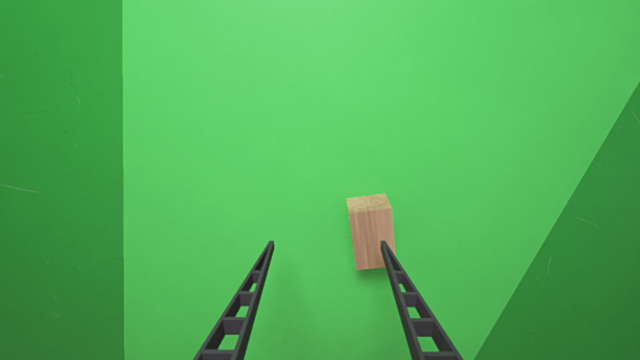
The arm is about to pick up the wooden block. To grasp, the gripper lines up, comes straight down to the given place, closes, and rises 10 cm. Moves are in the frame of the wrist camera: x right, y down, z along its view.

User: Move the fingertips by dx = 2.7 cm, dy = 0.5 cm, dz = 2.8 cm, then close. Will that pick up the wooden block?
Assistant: Yes
